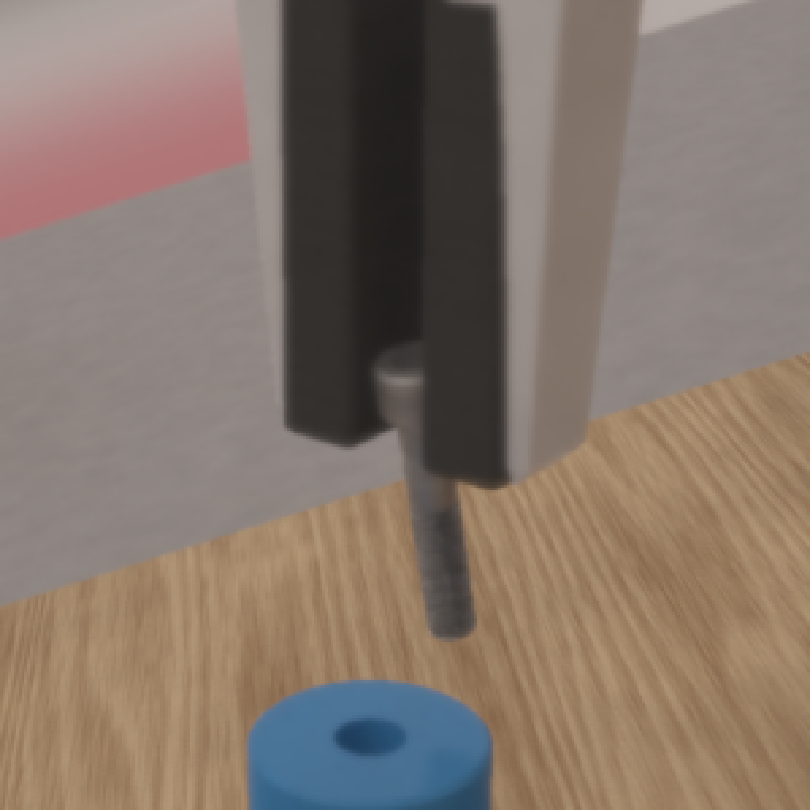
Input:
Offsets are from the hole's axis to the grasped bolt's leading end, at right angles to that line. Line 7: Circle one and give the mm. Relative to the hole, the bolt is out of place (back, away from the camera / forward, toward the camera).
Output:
Back, away from the camera, 8 mm
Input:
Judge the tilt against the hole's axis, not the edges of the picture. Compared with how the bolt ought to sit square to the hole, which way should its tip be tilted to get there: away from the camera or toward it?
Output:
Toward it
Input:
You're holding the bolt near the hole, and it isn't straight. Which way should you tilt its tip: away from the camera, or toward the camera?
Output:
toward
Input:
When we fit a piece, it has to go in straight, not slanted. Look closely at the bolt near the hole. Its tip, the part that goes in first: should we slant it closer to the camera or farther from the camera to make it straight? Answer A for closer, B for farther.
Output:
A
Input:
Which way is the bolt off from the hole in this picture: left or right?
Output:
right
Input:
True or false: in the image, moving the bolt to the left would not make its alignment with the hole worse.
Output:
True
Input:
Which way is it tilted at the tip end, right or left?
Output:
right
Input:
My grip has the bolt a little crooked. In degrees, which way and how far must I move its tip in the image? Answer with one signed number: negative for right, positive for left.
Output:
8°
